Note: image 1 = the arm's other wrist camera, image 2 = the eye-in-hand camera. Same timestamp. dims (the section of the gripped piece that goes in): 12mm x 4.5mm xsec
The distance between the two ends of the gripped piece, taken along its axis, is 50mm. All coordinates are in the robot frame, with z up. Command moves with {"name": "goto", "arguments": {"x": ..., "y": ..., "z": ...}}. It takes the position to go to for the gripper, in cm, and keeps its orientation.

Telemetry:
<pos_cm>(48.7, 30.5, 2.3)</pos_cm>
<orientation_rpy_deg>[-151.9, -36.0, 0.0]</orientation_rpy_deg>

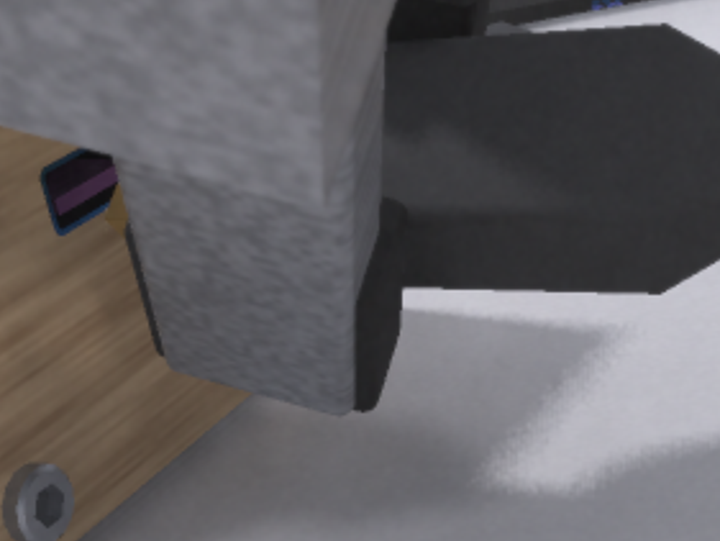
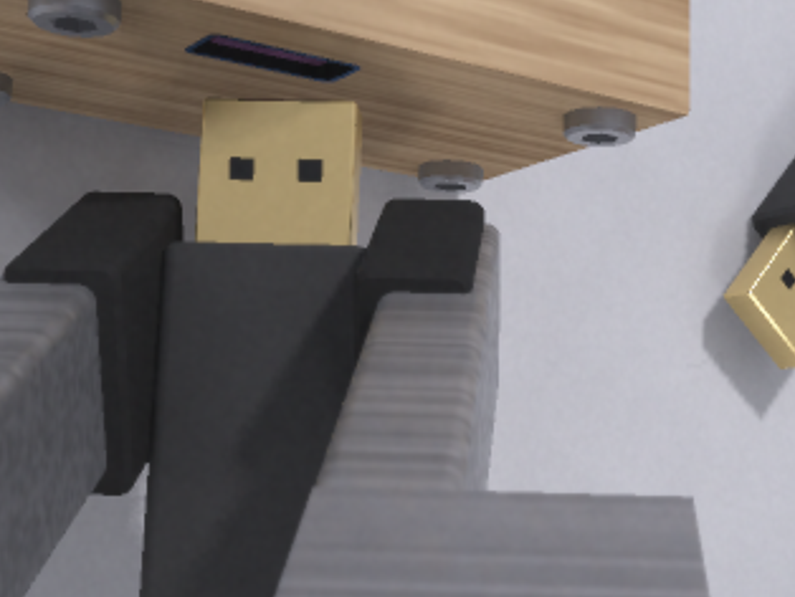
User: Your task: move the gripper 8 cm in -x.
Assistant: {"name": "goto", "arguments": {"x": 40.7, "y": 30.5, "z": 2.3}}
